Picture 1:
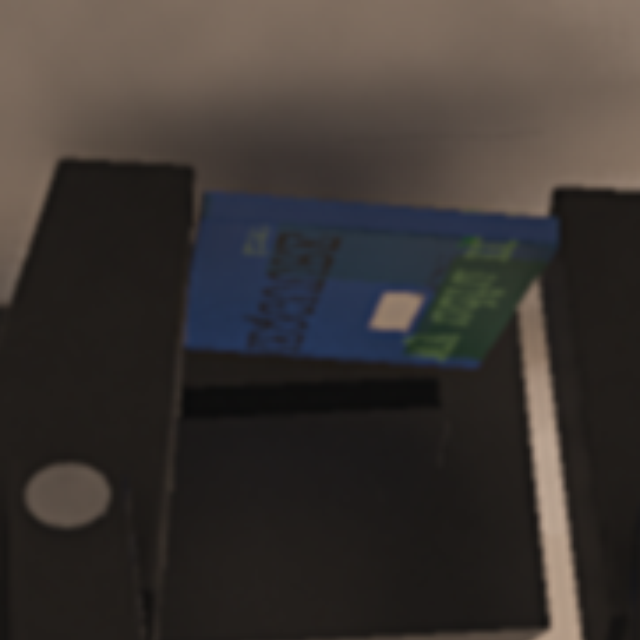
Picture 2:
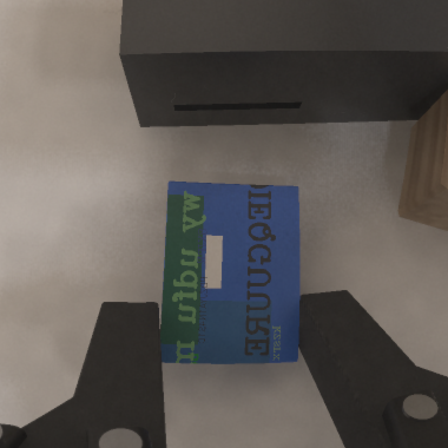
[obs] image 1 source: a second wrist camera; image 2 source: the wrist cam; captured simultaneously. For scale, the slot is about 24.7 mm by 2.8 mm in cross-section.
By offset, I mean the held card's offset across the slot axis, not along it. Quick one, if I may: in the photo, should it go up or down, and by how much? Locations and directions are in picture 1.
Down, 1.1 mm
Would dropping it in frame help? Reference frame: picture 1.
Yes
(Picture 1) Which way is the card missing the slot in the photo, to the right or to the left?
It's missing it to the right.
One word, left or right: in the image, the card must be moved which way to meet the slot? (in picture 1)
left
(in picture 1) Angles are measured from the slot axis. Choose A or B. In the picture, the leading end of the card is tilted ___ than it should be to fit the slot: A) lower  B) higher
A
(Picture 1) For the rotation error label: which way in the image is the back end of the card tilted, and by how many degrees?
Right, 2.2°
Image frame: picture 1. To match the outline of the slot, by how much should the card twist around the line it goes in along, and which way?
Anticlockwise, 6.1°.
